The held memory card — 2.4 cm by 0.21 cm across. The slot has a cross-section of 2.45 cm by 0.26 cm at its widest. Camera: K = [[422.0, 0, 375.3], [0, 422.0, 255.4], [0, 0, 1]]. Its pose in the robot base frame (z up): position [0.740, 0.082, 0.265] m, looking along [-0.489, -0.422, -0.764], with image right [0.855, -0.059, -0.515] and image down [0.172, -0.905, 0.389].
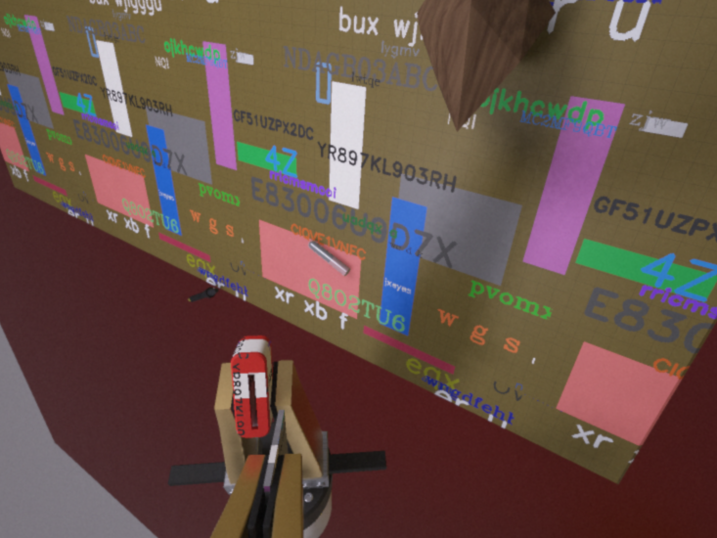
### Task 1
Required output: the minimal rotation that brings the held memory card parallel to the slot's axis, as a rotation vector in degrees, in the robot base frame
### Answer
[-8, 4, 5]

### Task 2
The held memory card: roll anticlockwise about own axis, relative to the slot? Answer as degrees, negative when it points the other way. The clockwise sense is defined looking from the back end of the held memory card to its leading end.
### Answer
0

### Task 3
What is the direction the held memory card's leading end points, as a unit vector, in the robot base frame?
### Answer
[-0.56, 0.00, -0.83]

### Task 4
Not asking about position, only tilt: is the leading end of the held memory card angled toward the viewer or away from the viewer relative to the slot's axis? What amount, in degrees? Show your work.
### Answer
Leading end at (283,432)
10 mm back along its center line: (279,453)
If it were straight, that would be at (281,450)
The difference has a component of 4.1 px away from the viewer
At about 2.31 px/mm, that's 4.1 / 2.31 = 1.8 mm
Its back end leans asin(1.8 / 10) = 10° that way, so its leading end points toward the viewer
Answer: 10° toward

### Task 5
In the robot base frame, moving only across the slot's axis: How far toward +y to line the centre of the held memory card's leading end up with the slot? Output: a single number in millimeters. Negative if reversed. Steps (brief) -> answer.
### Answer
Move to the right ≈ -13.9 mm, along [0.78, -0.31, -0.55]
Move away from the viewer ≈ -9.9 mm, along [-0.15, -0.94, 0.32]
y: -13.9 × -0.31 + -9.9 × -0.94 = 13.6 mm
Answer: 13.6

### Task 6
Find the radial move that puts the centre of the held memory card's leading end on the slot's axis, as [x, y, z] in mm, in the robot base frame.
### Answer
[-9.3, 13.6, 4.5]

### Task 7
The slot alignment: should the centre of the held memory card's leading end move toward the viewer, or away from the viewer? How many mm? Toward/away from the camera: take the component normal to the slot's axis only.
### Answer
9.9 mm toward

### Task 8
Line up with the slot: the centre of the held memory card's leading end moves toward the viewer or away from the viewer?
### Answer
Toward

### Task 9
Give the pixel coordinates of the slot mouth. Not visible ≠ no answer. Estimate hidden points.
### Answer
(253,402)

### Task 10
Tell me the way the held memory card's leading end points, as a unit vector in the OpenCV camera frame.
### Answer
[-0.06, -0.42, 0.91]

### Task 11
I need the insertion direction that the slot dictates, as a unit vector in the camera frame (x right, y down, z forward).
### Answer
[-0.12, -0.26, 0.96]

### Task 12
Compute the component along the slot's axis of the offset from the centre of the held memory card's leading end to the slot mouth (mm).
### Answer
2.2

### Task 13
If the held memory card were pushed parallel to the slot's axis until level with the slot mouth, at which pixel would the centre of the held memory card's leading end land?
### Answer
(284,428)

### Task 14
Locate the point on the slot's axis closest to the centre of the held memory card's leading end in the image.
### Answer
(252,405)
